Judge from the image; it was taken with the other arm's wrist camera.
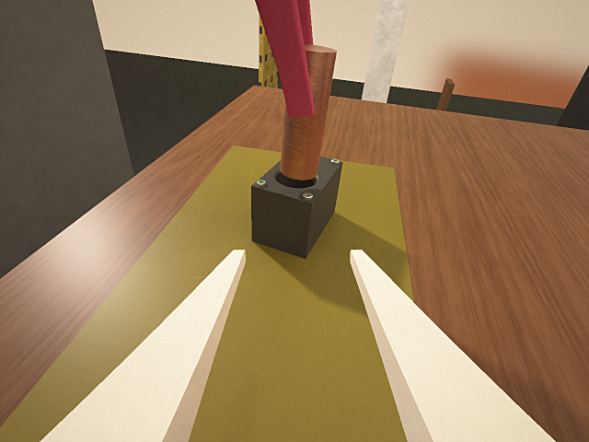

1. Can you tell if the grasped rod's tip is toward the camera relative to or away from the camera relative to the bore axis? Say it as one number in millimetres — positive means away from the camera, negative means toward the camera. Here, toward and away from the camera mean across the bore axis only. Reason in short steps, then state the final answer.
Leading end at (298, 171), bore at (296, 176)
Gap along the axis ≈ 13.2 mm
Pushed straight in, it lands at (297, 186)
Its miss has a component of 10.0 px toward the camera
Scale that way ≈ 0.63 px/mm
Offset = 10.0 / 0.63 = 15.9 mm
So: -15.9
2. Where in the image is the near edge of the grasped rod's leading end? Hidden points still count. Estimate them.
(298, 179)
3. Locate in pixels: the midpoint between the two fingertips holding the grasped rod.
(305, 103)
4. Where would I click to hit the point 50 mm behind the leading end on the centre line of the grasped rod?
(307, 100)
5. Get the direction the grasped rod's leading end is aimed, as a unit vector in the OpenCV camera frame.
[-0.11, 0.81, 0.58]
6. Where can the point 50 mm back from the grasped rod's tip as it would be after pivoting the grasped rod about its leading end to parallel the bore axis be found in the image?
(304, 100)
